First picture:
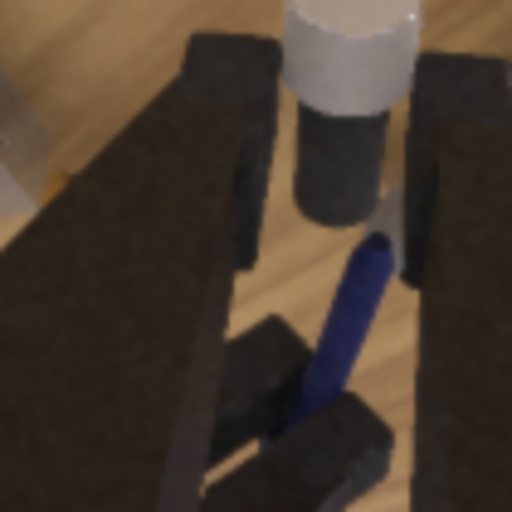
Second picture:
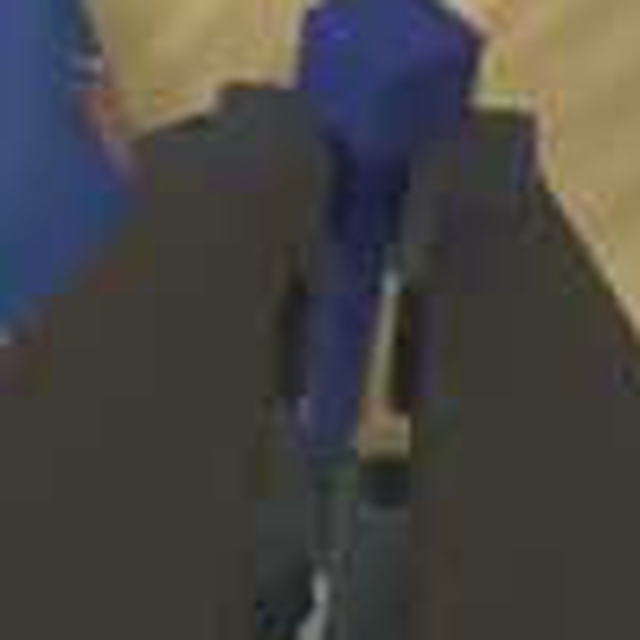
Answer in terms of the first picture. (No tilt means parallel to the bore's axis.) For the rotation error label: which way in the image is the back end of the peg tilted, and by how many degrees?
Left, 9°
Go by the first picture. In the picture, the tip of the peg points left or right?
right
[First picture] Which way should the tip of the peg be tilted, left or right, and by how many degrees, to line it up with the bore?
Left, 9 degrees
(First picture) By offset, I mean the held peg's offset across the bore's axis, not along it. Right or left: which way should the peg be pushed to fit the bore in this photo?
It should be pushed to the left.
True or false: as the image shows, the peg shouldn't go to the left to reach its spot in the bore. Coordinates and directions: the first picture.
False
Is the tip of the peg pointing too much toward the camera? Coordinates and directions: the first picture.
No
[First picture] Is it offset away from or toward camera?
Toward
